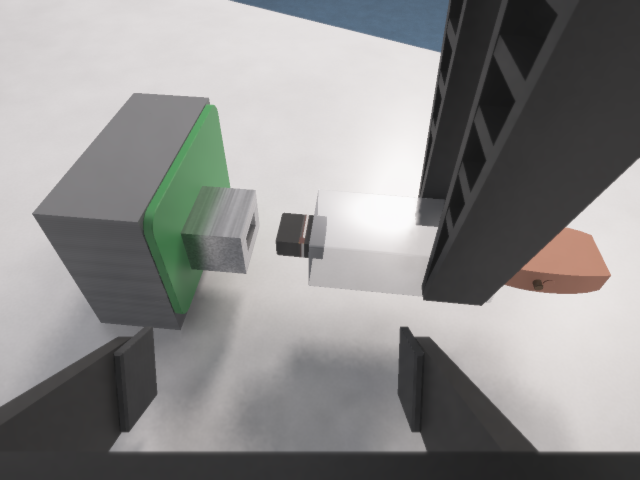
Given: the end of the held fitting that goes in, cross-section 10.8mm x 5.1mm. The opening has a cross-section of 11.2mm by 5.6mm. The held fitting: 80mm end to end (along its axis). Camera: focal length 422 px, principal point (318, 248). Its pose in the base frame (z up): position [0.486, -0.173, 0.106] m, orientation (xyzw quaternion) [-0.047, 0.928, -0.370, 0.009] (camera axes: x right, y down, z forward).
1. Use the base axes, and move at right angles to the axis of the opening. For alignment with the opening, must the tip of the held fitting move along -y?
Yes

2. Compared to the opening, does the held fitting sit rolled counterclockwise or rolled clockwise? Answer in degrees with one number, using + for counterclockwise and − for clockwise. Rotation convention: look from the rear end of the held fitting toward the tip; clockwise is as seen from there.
0

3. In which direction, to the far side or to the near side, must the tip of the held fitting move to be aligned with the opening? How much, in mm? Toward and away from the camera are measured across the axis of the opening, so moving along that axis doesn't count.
Far side, 10.7 mm

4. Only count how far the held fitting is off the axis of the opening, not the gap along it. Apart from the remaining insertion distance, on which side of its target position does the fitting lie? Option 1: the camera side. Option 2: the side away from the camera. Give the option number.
1

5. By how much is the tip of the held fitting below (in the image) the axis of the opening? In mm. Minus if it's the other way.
-0.1

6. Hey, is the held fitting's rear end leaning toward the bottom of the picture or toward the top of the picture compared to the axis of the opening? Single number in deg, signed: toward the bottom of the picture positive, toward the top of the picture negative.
1

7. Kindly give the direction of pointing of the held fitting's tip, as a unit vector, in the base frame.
[1.00, -0.01, 0.00]
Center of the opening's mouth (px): (251, 231)
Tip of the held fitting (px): (279, 233)
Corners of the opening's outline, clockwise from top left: (254, 211), (255, 225), (248, 252), (246, 238)
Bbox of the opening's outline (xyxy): [246, 211, 255, 252]
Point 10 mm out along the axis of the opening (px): (285, 234)
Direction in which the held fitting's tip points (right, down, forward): [-0.99, -0.09, 0.05]
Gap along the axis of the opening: 9.8 mm
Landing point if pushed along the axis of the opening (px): (242, 230)
